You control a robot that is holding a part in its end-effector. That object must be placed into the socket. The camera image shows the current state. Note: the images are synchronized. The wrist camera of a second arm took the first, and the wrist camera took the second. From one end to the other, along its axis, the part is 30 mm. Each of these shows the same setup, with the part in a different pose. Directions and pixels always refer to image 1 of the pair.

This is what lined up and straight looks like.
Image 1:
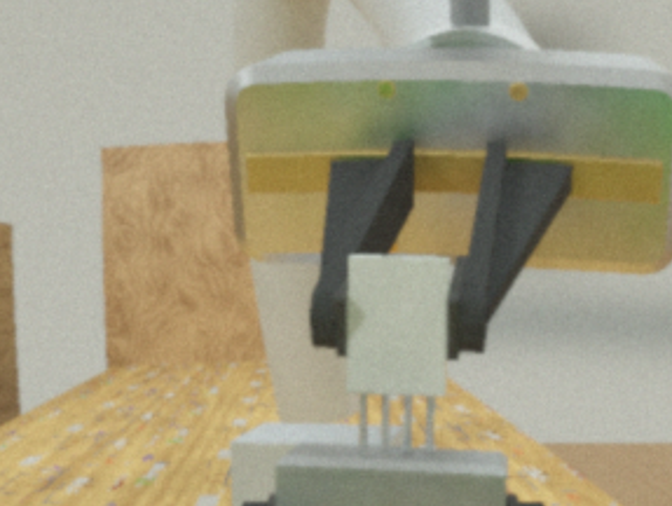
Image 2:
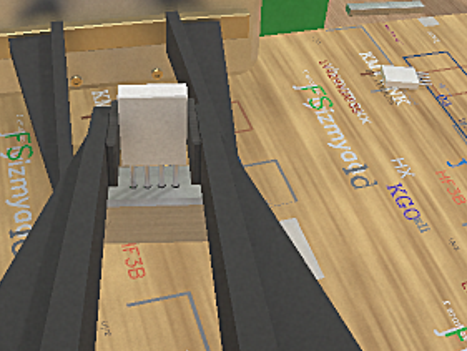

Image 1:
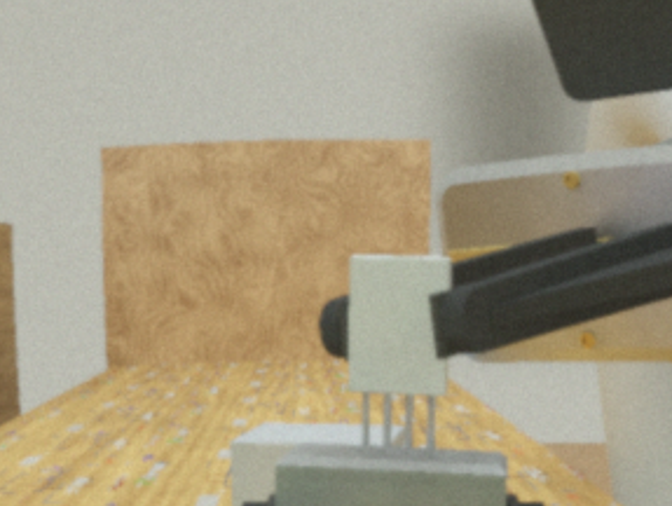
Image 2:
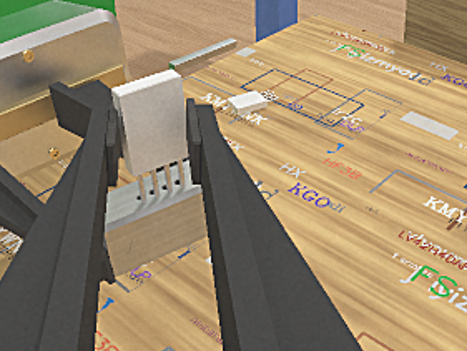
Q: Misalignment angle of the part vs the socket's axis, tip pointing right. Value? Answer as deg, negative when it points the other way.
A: 0
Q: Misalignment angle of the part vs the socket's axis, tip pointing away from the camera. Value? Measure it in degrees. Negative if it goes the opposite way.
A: 3
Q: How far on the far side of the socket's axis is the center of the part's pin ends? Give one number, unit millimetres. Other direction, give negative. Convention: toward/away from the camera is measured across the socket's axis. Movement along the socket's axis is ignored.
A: 2

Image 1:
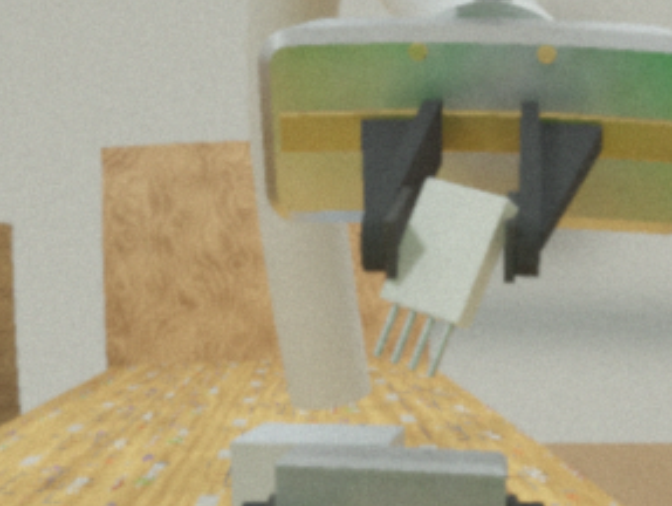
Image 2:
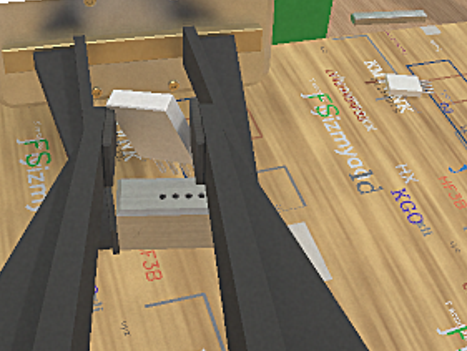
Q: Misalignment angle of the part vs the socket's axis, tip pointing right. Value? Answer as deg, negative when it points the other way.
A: -20
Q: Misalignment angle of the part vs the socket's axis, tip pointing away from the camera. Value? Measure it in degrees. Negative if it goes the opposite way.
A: -6
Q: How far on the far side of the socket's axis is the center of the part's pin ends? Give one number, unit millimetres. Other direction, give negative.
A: 4
